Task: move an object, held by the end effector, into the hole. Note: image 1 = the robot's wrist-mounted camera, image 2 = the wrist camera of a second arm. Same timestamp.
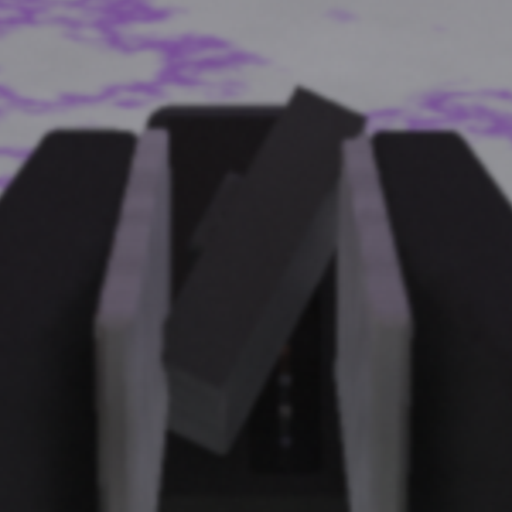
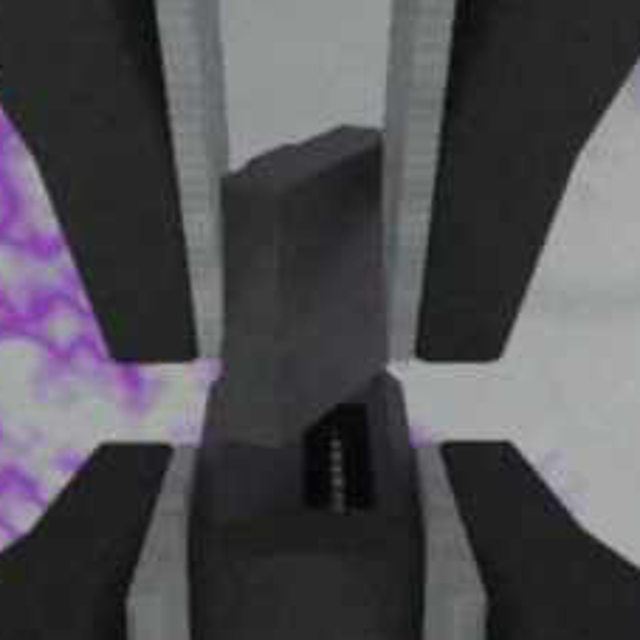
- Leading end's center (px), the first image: (258, 326)
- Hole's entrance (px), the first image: (285, 343)
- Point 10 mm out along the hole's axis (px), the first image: (287, 301)
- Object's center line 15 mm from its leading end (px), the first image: (259, 256)
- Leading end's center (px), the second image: (310, 400)
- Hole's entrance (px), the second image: (337, 451)
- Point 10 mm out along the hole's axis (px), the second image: (338, 335)
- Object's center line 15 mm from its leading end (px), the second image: (311, 217)
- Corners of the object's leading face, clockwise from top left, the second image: (219, 440), (338, 356), (391, 365), (278, 452)
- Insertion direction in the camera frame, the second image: [0.00, 0.90, 0.43]
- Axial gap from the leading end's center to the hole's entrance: 4.5 mm
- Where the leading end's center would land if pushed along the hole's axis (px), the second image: (311, 452)
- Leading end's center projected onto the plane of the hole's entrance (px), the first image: (257, 344)

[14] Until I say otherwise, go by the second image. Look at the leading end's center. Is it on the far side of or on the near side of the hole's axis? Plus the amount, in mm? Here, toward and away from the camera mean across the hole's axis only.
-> Near side, 0.1 mm

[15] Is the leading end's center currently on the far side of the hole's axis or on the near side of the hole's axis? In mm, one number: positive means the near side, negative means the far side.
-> +0.1

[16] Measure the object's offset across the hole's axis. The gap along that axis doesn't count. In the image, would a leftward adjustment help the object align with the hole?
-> No

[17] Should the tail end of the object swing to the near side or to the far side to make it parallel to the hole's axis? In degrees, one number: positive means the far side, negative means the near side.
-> 0

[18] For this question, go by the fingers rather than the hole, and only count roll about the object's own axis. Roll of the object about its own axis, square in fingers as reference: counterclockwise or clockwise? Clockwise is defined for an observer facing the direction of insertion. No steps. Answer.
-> Clockwise

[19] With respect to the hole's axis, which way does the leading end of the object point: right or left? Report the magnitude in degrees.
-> 0°

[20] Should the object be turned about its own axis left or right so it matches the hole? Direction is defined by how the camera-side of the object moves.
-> Right

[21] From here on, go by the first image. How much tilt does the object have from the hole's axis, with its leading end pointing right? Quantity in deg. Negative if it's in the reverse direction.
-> 0
